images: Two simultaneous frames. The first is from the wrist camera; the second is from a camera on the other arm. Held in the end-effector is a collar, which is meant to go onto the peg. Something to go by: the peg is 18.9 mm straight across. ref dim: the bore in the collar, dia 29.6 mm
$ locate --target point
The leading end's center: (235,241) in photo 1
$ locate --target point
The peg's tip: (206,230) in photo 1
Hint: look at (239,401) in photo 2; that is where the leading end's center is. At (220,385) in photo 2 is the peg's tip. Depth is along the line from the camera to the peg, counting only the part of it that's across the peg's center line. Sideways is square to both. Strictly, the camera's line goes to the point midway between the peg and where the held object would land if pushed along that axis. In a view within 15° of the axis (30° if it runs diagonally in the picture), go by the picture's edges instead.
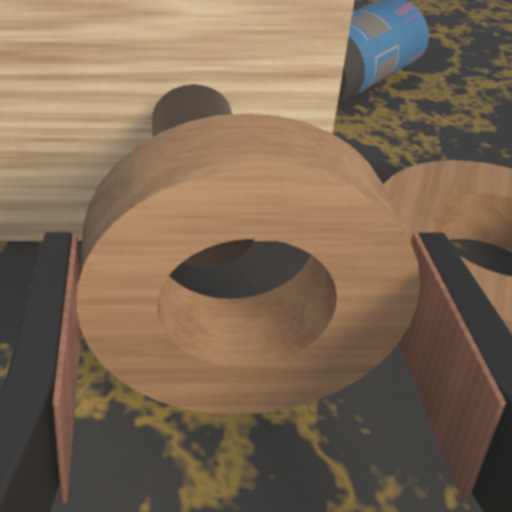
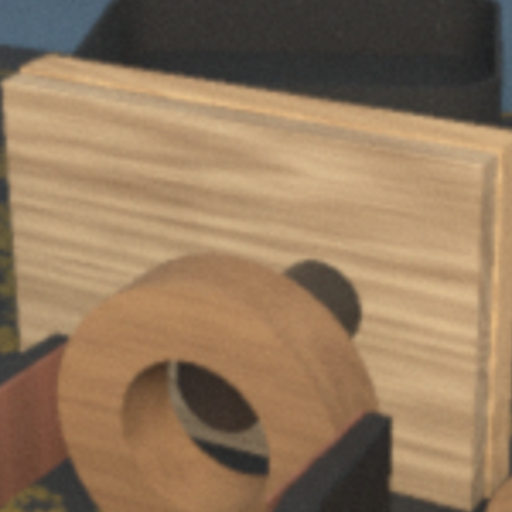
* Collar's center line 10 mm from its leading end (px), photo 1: (242,281)
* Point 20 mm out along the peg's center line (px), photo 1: (216,314)
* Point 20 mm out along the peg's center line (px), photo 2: (160,434)
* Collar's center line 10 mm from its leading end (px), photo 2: (210,425)
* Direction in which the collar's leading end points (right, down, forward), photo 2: [0.49, -0.34, 0.80]
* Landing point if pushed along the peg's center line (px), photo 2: (245,395)
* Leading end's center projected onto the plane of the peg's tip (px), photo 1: (233,233)
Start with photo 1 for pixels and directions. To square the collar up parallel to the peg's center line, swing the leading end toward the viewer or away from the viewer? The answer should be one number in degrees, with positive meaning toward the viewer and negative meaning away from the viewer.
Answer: -0.2
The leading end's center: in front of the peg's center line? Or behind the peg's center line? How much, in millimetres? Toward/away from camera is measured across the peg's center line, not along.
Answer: 2 mm behind
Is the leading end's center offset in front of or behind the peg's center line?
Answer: Behind
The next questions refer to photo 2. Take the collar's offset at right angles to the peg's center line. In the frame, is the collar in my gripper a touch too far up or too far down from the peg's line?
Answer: down
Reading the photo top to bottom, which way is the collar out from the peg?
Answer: Toward the bottom
